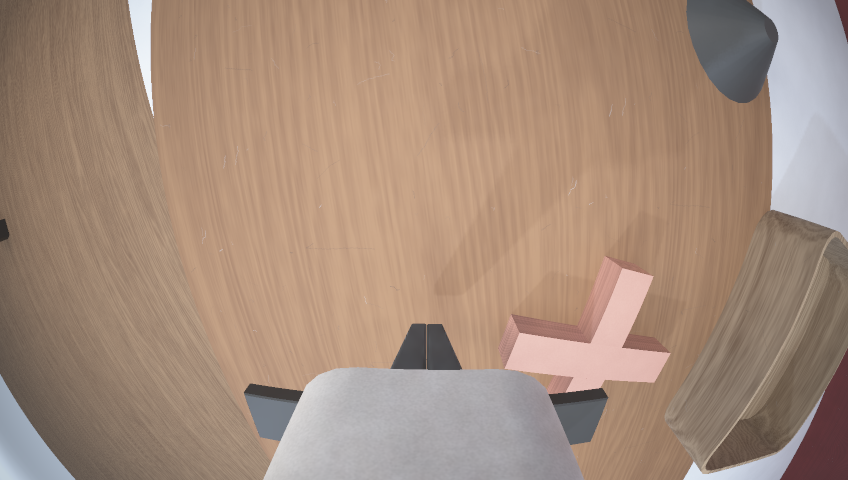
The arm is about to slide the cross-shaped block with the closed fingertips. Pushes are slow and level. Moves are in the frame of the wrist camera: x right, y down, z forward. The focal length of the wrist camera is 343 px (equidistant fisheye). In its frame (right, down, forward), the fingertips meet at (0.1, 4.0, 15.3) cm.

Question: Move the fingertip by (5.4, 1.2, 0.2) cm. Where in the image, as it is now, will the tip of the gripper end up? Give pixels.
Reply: (537, 345)

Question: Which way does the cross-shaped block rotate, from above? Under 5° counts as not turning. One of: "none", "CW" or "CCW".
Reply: none

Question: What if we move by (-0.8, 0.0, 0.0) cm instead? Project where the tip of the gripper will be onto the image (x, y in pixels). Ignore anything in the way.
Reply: (409, 326)
